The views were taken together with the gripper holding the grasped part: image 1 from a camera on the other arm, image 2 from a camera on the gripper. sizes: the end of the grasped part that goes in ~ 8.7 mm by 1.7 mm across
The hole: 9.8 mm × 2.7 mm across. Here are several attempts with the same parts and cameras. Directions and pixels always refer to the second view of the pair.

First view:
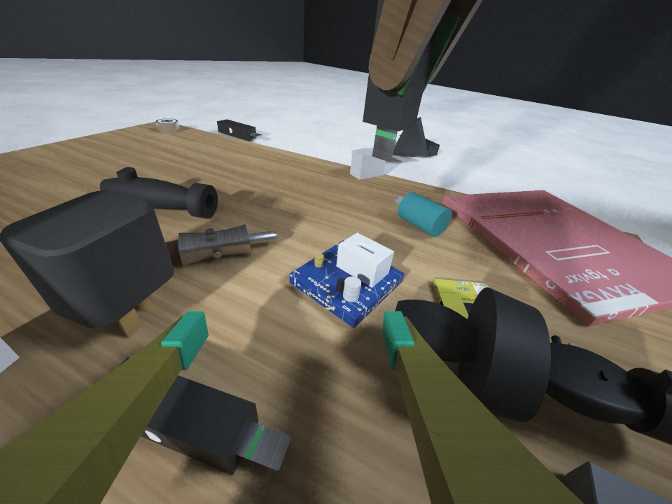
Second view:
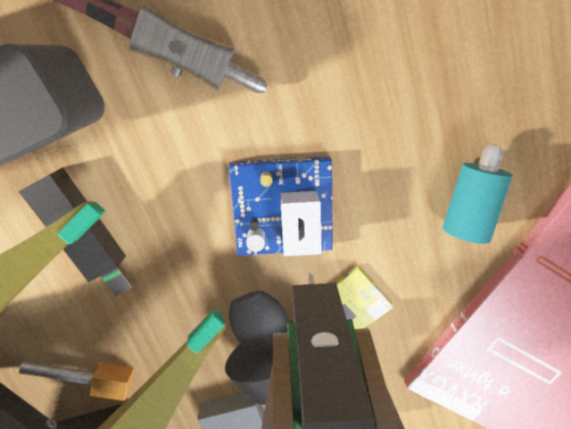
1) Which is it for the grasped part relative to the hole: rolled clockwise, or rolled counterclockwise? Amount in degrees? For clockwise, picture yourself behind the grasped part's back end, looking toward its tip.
0 degrees
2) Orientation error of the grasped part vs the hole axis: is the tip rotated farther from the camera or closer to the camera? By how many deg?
0 degrees
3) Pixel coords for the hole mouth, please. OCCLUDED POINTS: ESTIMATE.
[301, 229]

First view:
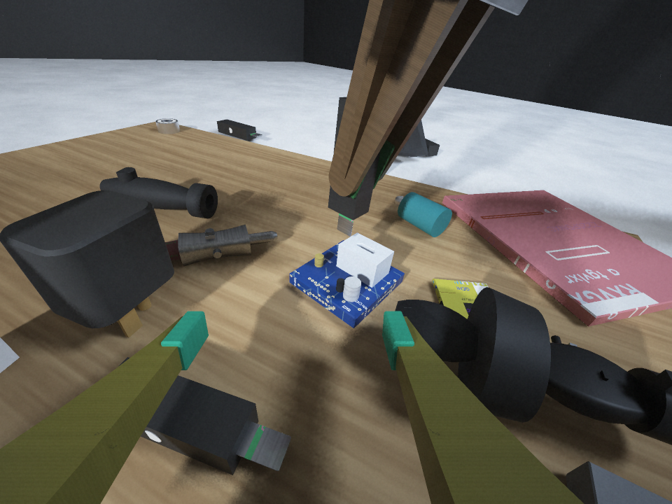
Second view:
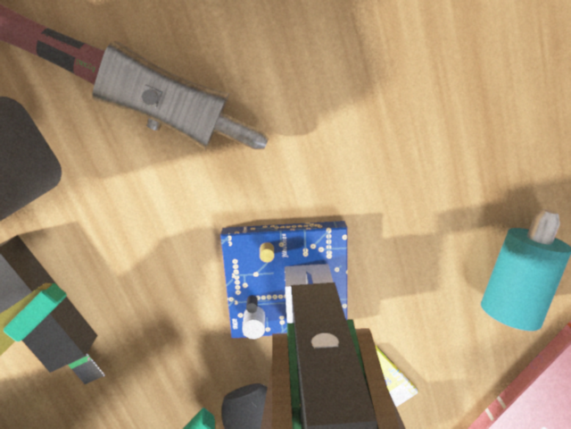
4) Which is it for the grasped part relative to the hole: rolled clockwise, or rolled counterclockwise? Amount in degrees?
0 degrees
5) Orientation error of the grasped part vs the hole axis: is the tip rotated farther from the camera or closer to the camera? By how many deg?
Closer, 1 degree
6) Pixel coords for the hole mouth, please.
[310, 316]
